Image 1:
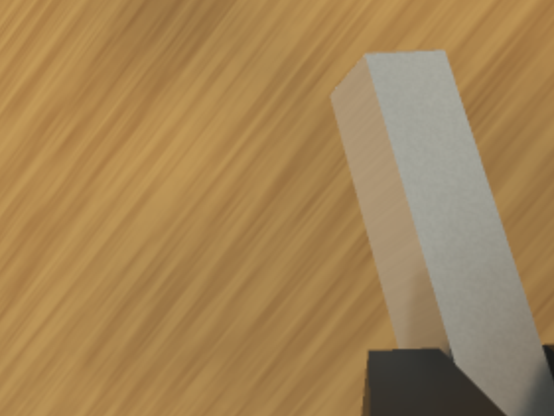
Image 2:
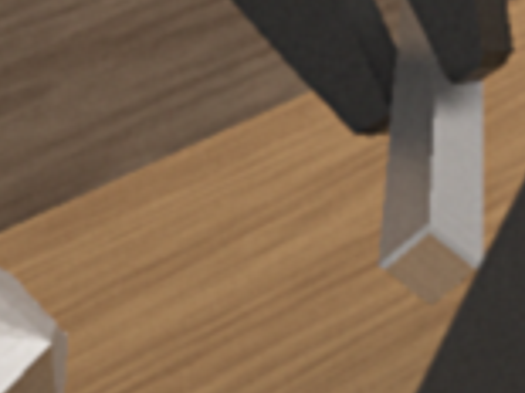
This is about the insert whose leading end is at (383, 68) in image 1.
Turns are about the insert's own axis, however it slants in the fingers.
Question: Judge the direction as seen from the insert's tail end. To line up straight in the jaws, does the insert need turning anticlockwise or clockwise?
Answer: Anticlockwise
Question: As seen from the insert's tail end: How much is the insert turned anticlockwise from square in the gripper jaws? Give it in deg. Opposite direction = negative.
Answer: -6
